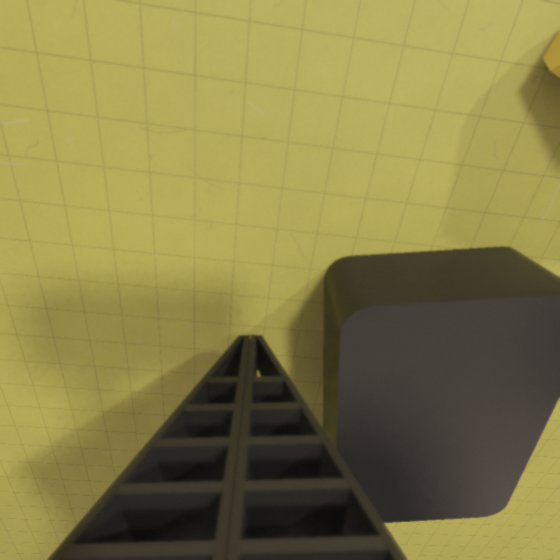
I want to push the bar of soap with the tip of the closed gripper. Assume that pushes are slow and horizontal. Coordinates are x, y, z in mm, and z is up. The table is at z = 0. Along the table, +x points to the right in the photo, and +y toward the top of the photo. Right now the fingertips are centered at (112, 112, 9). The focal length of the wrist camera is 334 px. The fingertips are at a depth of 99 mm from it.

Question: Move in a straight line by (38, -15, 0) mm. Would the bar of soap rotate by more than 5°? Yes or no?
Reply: No

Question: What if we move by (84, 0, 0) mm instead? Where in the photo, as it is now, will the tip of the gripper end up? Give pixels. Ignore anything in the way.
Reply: (529, 348)

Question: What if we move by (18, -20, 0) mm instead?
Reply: (309, 398)

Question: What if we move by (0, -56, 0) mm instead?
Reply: (257, 468)

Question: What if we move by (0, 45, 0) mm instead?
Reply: (241, 202)
